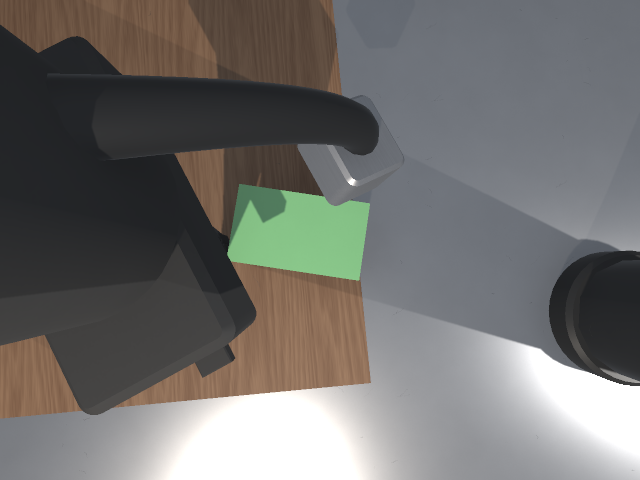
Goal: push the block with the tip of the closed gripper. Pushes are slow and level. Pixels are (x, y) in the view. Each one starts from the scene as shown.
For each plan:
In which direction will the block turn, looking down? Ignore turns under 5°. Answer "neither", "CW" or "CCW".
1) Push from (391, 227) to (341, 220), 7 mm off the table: CCW
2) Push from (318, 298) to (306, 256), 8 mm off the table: neither
